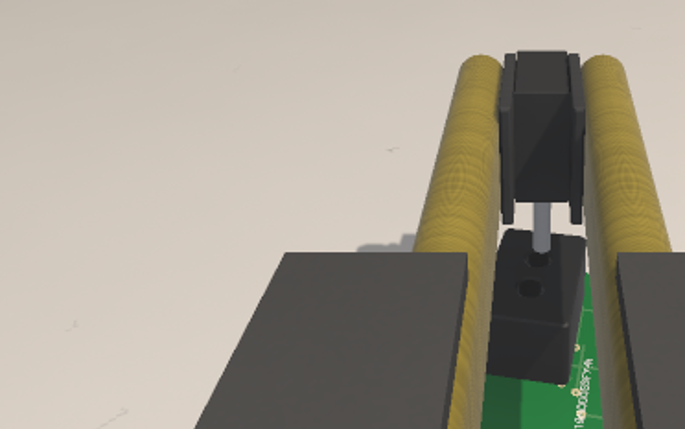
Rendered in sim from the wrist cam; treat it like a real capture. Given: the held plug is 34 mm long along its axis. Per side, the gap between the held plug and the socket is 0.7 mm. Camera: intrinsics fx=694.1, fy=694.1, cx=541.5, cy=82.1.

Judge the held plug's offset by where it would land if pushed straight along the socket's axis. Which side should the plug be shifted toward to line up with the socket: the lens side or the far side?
the lens side
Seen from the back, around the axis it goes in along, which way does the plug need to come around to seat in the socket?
Clockwise
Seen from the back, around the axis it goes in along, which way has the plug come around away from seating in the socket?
Counterclockwise
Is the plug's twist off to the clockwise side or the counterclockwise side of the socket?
counterclockwise
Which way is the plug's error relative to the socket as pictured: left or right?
Right
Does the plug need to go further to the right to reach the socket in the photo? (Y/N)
N
